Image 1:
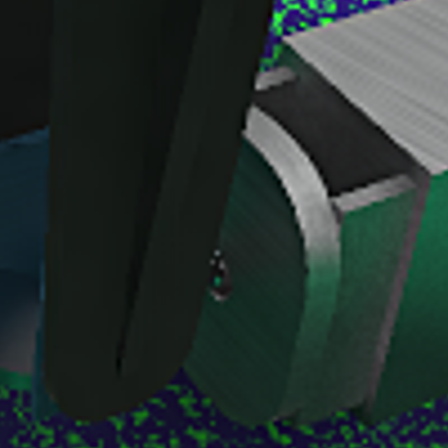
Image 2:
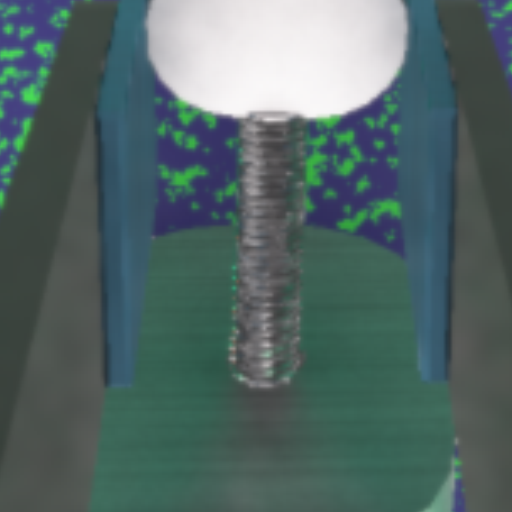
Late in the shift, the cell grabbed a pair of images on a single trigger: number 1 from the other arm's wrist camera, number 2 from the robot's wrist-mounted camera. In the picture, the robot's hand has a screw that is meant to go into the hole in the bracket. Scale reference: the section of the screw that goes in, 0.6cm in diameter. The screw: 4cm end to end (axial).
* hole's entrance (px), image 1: [217, 277]
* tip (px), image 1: [215, 264]
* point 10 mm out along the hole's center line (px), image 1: [159, 298]
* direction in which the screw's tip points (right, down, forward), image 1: [0.88, -0.27, 0.39]
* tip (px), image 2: [264, 368]
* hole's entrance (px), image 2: [265, 356]
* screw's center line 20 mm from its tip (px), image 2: [272, 163]
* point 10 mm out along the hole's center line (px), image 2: [265, 257]
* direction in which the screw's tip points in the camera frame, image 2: [-0.05, 0.95, 0.30]
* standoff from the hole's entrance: 0.8 mm
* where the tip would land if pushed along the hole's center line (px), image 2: [264, 376]
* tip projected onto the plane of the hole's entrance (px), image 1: [220, 263]

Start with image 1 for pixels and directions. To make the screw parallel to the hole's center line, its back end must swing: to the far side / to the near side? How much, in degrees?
1 degree to the near side

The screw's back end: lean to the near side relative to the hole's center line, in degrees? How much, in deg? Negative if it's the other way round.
-1

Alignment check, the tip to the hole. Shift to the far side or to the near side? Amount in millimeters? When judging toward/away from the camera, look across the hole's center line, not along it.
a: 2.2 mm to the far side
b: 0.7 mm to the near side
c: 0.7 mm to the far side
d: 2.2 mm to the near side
a

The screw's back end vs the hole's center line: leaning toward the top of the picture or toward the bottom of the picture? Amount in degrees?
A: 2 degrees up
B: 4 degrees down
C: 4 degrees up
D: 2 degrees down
A

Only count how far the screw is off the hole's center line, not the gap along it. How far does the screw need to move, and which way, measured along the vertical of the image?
1.8 mm toward the bottom

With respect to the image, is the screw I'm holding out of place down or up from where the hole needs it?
up

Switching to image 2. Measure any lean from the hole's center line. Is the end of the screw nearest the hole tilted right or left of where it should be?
left

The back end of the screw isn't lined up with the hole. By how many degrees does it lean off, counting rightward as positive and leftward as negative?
+2°
